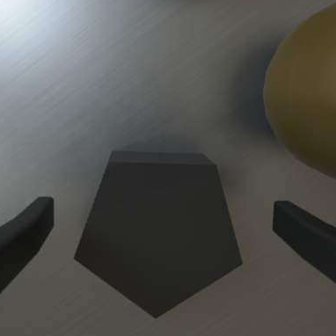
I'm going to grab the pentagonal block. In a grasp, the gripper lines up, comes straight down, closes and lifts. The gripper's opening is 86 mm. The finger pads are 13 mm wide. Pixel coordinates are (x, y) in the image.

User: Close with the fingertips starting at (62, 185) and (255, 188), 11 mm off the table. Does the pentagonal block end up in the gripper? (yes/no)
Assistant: yes
